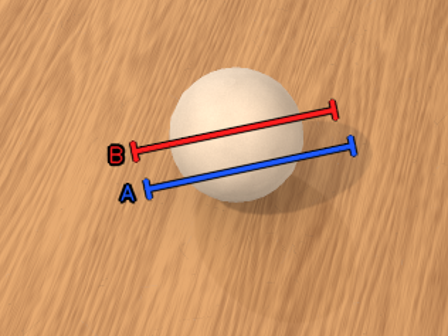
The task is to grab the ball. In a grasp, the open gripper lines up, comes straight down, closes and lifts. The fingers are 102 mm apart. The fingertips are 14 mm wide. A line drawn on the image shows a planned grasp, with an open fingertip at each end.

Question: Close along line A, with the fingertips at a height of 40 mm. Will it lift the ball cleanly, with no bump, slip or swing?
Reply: No
